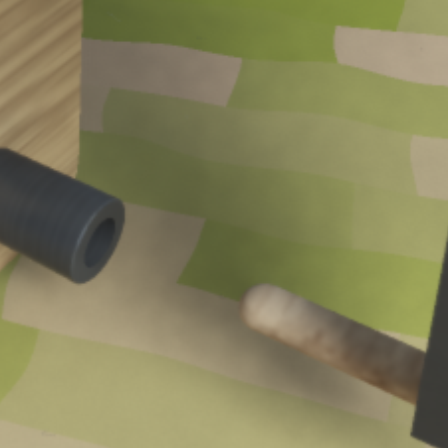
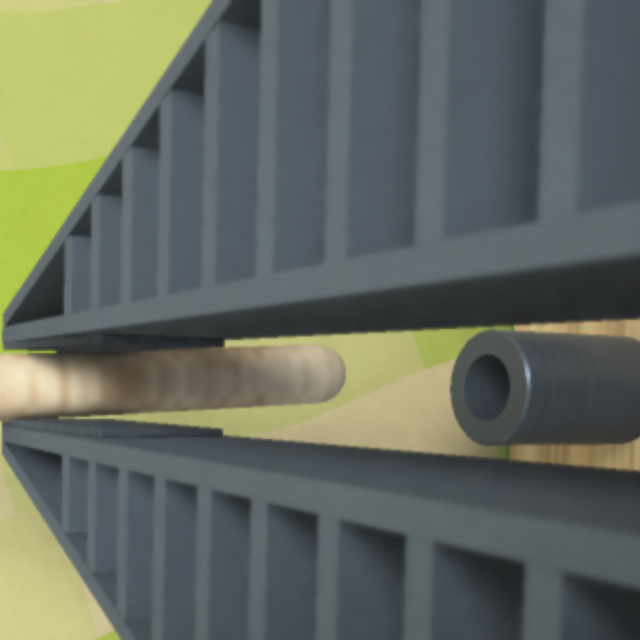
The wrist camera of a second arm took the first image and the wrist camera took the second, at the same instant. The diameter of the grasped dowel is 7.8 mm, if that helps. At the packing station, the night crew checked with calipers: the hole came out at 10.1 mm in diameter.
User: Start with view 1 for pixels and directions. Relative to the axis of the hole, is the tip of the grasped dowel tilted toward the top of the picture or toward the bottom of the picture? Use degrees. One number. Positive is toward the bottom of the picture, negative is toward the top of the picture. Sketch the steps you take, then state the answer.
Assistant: Tip at (241, 297)
20 mm back along its center line: (361, 352)
If it were straight, that would be at (360, 354)
The difference has a component of 2.8 px toward the top of the picture
At about 6.69 px/mm, that's 2.8 / 6.69 = 0.4 mm
Its rear end leans asin(0.4 / 20) = 1° that way, so its tip points toward the bottom of the picture
Answer: 1
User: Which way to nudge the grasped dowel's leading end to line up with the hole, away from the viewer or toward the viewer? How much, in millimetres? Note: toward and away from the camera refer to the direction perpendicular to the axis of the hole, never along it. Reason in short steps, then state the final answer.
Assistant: View 1: tip at (241, 297), hole at (99, 242)
View 2: tip at (341, 372), hole at (486, 387)
Let g be the gap along the axis, d the offset away from view 1's camera, and s the offset downward in view 1
s ≈ -2.2 mm
In view 1 it looks 24.8 mm out along the axis: 0.92 g + 0.39 d = 24.8
In view 2 it looks -1.6 mm across the axis (down is positive): 0.67 d - 0.74 s = -1.6
Solving: g = 29.0 mm, d = -4.8 mm
Answer: away, 4.8 mm
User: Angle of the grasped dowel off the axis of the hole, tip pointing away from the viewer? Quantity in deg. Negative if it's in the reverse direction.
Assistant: -4
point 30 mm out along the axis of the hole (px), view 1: (246, 314)
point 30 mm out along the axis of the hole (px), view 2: (314, 384)
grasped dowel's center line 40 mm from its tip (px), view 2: (49, 385)
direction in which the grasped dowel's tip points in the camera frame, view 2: [0.93, -0.06, 0.37]
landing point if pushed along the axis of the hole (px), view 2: (510, 377)
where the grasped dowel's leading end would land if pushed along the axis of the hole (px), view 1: (96, 227)
